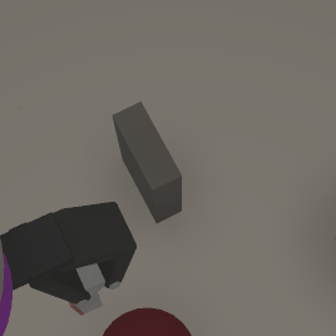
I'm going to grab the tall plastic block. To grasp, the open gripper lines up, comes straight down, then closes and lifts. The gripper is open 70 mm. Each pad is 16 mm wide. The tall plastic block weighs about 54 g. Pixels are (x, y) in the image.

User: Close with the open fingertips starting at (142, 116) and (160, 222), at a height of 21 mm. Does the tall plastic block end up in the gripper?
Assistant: Yes.
